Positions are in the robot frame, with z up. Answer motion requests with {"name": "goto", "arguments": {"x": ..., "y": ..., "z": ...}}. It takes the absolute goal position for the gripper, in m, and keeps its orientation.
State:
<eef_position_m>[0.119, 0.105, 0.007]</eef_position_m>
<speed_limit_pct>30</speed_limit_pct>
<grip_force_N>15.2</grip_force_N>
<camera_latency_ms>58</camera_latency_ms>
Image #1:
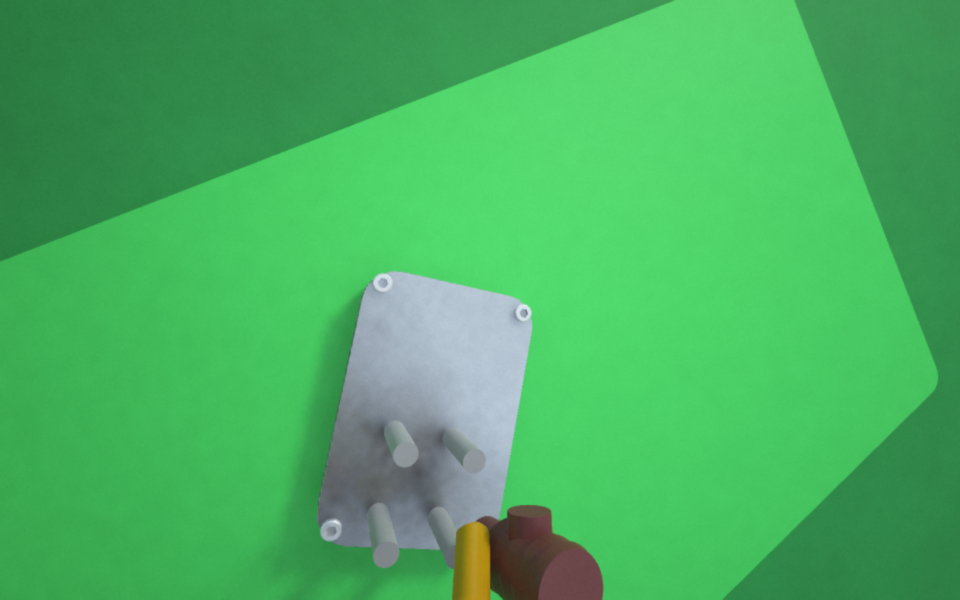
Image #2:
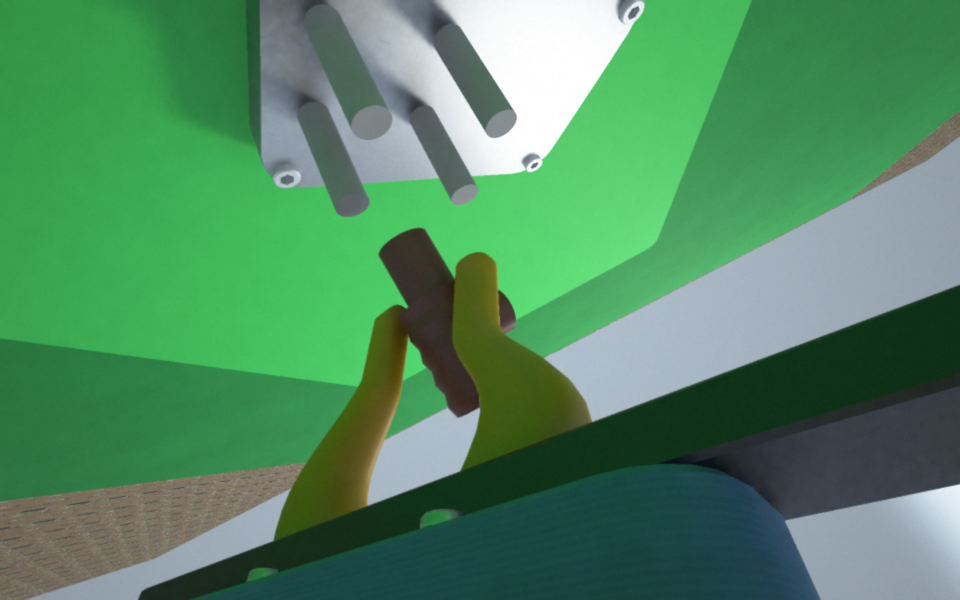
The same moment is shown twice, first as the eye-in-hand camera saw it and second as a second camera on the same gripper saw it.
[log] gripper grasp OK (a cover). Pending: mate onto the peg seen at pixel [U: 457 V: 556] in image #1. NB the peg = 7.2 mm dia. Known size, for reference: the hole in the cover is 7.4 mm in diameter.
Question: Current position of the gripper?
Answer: [0.119, 0.105, 0.007]
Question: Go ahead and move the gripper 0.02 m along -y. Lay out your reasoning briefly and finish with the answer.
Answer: Now at [0.119, 0.105, 0.007]
Move by [0.000, -0.020, 0.000]
x: 0.119 + 0.000 = 0.119
y: 0.105 - 0.020 = 0.085
z: 0.007 + 0.000 = 0.007
Answer: {"name": "goto", "arguments": {"x": 0.119, "y": 0.085, "z": 0.007}}
